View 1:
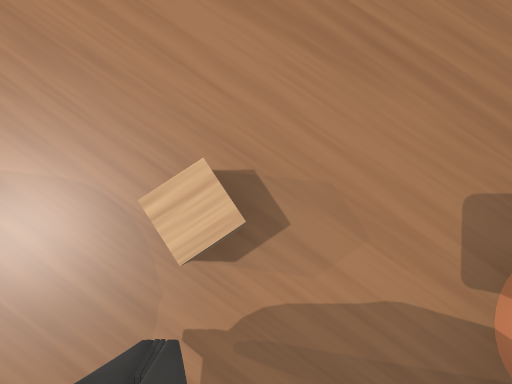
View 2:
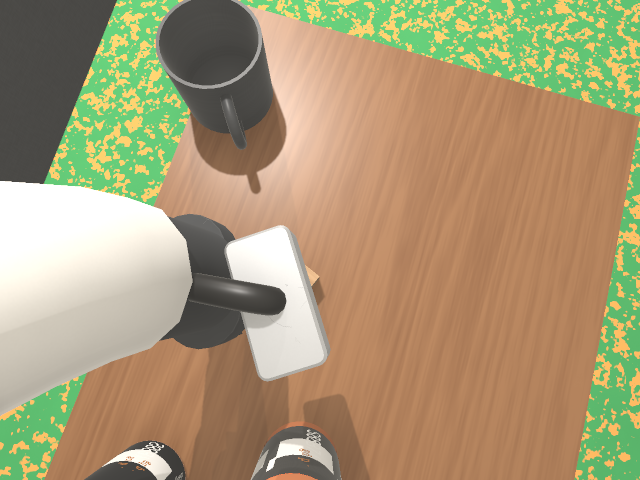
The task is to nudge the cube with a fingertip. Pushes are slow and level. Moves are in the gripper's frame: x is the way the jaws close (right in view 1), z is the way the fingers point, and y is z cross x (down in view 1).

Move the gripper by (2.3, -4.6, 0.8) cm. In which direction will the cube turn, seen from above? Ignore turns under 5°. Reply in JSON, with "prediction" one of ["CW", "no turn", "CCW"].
{"prediction": "CCW"}

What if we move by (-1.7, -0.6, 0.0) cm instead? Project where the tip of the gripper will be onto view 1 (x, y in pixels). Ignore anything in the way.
(111, 330)
